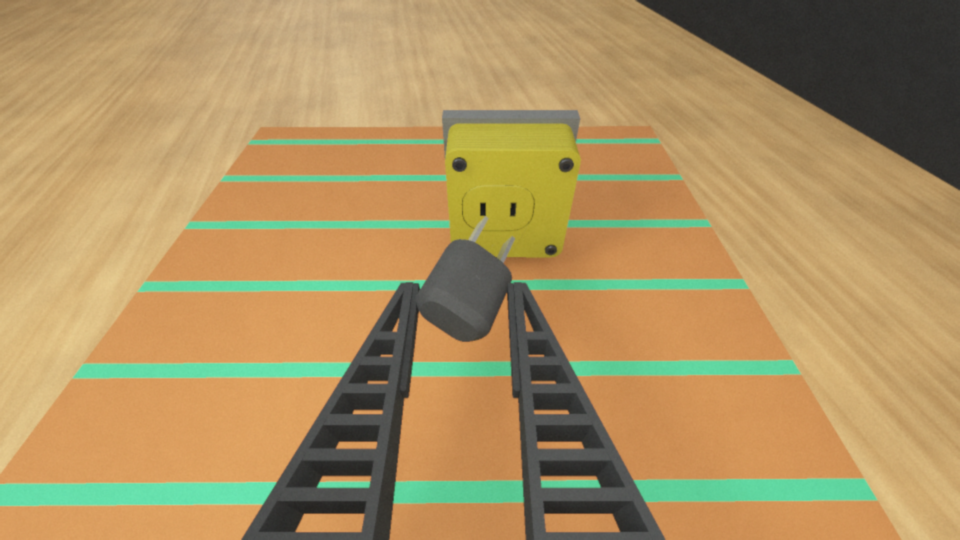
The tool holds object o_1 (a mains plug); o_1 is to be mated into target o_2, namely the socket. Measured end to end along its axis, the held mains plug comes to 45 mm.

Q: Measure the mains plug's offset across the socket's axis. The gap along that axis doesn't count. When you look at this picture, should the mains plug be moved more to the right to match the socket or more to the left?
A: right

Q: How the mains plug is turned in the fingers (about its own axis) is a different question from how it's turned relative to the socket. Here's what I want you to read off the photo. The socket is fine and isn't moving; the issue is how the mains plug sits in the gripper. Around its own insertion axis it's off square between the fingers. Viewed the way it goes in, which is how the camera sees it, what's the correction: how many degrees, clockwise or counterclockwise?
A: 31.1 degrees counterclockwise

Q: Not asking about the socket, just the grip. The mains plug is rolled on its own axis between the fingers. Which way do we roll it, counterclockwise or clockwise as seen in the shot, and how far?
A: Counterclockwise, 31.1°

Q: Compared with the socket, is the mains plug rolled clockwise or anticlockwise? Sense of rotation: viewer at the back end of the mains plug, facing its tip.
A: Clockwise

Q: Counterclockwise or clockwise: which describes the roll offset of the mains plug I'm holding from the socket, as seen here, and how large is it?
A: Clockwise, 31.3°.

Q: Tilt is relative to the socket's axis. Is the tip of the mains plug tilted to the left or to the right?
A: The tip is tilted to the right.

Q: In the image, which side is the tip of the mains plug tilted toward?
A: Right

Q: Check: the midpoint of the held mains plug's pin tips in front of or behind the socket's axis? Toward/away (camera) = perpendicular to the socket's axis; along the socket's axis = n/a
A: In front

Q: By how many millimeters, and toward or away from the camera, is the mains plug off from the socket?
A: 4.1 mm toward the camera.
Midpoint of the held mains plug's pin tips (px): (496, 230)
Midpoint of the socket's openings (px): (498, 209)
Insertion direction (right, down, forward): [0.00, -0.73, 0.68]
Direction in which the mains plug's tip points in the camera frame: [0.36, -0.69, 0.62]
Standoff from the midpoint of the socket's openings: 18.1 mm
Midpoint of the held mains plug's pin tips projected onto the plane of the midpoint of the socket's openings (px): (495, 201)
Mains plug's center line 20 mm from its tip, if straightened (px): (497, 269)
